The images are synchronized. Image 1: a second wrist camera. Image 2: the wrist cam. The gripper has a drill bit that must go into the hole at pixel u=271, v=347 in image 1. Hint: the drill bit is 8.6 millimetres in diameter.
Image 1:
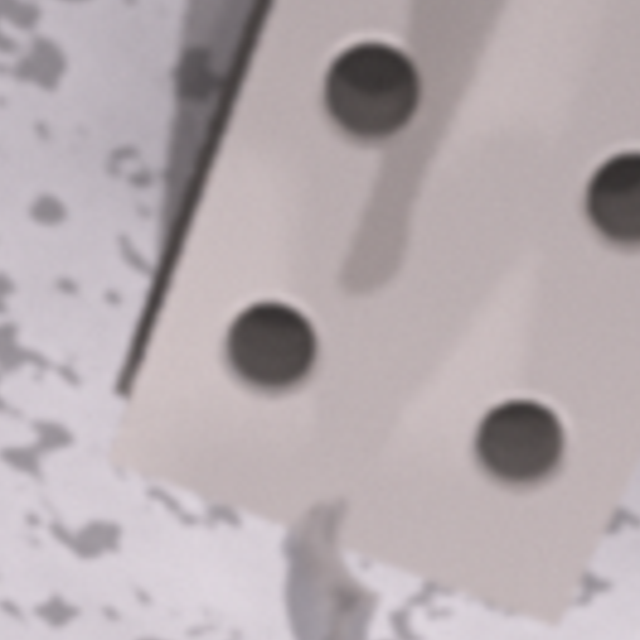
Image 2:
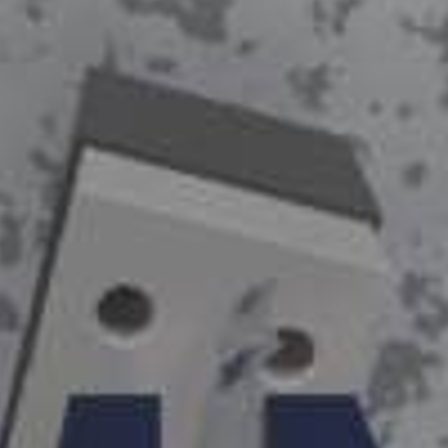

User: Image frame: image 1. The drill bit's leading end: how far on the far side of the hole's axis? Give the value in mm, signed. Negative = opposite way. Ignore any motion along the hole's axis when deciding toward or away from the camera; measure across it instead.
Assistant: 13.8
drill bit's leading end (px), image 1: (314, 528)
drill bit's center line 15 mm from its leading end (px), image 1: (331, 596)
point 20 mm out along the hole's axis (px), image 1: (258, 419)
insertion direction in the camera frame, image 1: [0.00, -0.49, 0.87]
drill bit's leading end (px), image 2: (258, 299)
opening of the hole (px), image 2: (287, 357)
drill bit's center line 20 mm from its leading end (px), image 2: (247, 356)
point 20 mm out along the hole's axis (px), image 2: (300, 415)
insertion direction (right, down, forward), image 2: [0.01, -0.51, 0.86]
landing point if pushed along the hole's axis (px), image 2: (252, 272)
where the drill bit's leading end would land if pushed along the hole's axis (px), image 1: (318, 486)
